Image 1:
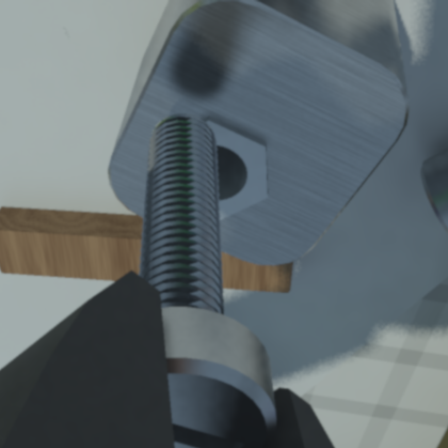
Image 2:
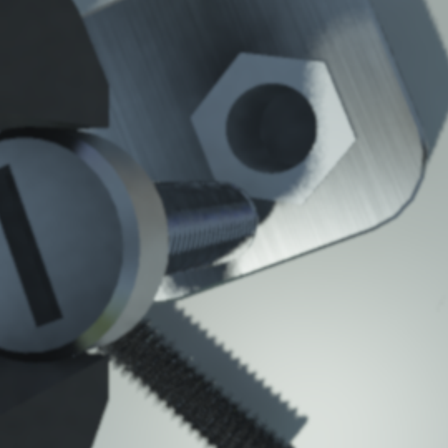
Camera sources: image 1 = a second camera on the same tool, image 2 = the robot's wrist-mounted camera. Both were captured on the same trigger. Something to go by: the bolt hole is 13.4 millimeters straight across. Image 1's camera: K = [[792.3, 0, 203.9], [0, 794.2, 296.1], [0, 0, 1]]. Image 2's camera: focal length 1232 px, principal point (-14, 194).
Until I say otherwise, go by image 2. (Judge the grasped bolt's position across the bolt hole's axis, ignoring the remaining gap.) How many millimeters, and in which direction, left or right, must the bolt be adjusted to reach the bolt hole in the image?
5.9 mm, right
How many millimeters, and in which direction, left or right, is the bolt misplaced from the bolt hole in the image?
5.9 mm, left
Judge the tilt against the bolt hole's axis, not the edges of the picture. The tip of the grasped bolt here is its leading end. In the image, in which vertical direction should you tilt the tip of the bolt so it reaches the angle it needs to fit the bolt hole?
Up
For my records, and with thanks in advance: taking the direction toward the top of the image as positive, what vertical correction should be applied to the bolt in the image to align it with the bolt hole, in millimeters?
+13.3 mm
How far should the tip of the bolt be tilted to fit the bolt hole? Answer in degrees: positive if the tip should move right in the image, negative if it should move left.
-7°
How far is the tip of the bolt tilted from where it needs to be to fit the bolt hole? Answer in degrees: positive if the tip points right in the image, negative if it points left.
+7°
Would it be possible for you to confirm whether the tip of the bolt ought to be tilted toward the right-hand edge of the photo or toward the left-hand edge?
It ought to be tilted toward the left-hand edge.
